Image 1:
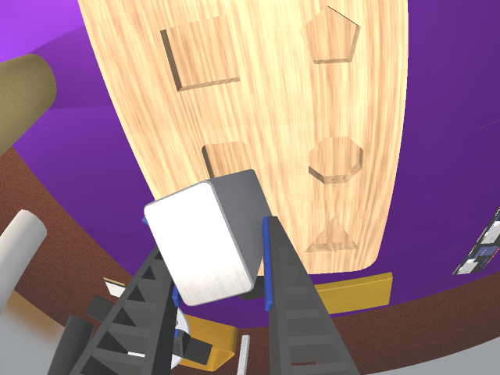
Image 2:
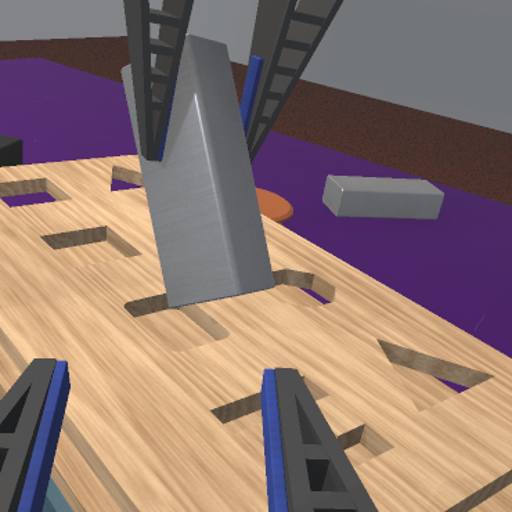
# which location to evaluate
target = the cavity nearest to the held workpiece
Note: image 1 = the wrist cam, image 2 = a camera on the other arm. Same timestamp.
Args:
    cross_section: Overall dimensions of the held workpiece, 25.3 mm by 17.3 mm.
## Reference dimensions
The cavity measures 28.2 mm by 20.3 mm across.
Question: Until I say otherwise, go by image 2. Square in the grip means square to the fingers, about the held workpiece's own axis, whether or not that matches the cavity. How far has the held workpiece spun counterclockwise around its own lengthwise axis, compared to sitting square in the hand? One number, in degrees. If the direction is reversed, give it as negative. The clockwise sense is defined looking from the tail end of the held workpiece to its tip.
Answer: 25
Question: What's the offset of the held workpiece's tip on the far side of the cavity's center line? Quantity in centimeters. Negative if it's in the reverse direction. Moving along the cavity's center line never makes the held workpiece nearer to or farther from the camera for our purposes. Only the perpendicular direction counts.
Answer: -0.38
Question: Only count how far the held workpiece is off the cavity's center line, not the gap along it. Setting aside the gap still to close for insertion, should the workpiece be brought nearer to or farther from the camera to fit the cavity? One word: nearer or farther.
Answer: farther
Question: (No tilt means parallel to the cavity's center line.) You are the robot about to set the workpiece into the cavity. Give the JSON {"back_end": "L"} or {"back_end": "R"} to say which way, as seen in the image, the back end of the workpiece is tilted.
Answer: {"back_end": "L"}
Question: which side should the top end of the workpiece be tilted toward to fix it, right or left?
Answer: right
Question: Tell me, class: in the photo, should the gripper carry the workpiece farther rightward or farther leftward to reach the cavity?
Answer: It should carry it farther leftward.
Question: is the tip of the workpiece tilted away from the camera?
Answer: no
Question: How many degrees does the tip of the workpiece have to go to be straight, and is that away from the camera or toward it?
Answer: 28°, away from the camera
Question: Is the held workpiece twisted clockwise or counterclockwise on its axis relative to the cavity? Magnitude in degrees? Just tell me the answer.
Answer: counterclockwise, 16°
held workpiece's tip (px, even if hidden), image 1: (246, 202)
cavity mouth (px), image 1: (229, 169)
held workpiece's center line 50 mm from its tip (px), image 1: (215, 230)
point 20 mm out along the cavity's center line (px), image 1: (221, 199)
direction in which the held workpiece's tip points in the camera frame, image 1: [0.16, -0.10, 0.98]
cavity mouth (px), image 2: (175, 319)
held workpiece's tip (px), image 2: (221, 298)
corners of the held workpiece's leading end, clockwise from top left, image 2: (168, 309), (206, 300), (275, 287), (239, 295)
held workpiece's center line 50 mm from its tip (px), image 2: (184, 115)
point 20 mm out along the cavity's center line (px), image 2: (182, 255)
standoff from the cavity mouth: 1.06 cm
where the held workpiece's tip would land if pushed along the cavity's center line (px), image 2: (217, 331)
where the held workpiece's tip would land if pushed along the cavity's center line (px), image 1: (248, 186)
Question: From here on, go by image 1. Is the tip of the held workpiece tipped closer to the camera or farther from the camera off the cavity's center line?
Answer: farther
